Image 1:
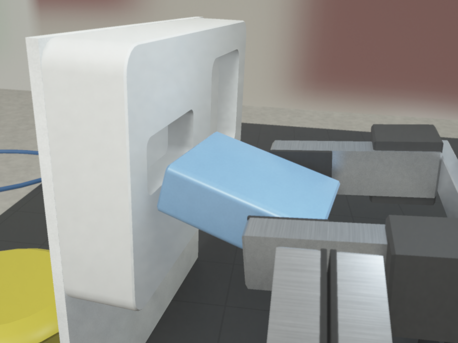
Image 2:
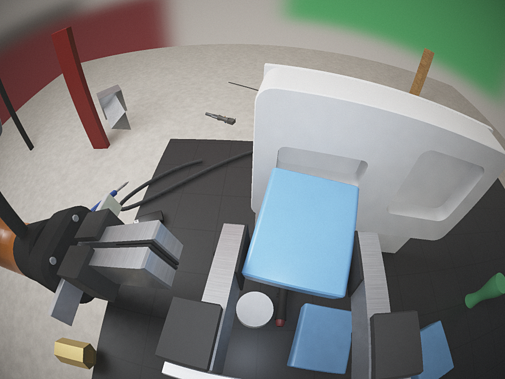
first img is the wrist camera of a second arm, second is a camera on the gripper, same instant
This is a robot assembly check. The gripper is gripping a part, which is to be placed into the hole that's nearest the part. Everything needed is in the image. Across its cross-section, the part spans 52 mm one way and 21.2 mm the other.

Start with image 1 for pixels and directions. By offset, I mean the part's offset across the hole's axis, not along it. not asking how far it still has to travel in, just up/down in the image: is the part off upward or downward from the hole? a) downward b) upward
a
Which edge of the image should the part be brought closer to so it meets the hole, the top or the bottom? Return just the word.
top
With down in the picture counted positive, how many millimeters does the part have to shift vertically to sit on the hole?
-7.1 mm
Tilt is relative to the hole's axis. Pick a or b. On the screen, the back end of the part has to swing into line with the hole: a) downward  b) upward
b
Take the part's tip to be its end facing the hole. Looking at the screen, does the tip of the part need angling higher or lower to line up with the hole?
Lower
